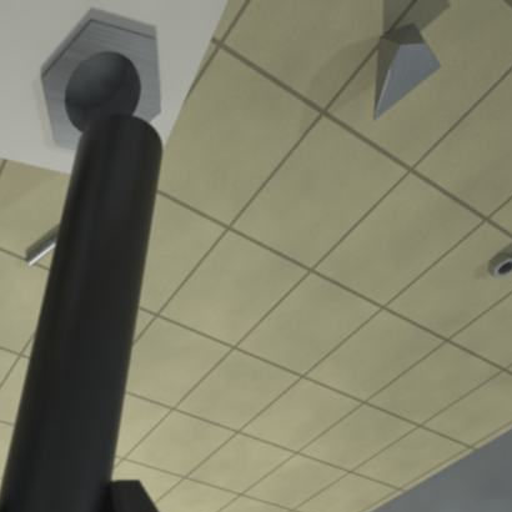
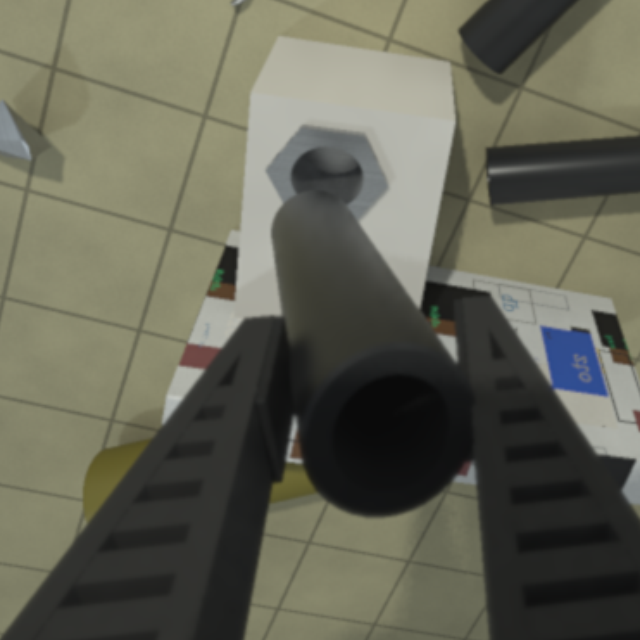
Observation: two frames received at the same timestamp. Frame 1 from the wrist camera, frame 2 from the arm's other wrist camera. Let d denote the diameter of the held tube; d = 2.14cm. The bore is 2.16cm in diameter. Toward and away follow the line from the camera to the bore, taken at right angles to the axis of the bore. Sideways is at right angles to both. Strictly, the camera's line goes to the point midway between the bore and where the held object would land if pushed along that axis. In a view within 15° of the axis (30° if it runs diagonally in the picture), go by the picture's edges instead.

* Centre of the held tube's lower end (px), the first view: (119, 152)
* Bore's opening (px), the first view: (102, 96)
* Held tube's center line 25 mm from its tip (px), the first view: (104, 231)
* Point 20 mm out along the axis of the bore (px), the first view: (113, 123)
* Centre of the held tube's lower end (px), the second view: (313, 230)
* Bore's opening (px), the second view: (327, 178)
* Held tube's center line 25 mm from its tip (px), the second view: (321, 252)
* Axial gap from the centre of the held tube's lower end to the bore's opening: 32 mm
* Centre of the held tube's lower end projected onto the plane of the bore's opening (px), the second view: (326, 171)
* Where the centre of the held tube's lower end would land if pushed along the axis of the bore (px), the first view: (101, 105)
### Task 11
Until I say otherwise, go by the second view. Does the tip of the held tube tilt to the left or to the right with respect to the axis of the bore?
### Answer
Left
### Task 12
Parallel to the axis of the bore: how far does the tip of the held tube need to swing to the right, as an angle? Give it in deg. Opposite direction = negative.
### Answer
+6.9
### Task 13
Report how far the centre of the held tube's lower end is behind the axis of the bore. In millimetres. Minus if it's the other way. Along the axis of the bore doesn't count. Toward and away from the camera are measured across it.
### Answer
-2
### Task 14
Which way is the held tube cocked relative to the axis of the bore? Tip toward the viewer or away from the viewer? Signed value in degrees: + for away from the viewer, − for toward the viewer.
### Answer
+23.6
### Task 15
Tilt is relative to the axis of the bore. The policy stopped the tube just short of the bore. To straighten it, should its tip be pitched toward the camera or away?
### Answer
Its tip should be pitched toward the camera.
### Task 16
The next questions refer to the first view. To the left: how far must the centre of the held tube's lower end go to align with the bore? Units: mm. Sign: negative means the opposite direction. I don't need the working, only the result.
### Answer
-1
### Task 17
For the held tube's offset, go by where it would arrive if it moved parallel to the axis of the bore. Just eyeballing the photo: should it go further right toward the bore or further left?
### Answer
It should go further right.
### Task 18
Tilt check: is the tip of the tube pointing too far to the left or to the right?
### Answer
right
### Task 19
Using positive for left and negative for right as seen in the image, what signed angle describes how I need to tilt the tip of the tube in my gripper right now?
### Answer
22.1°
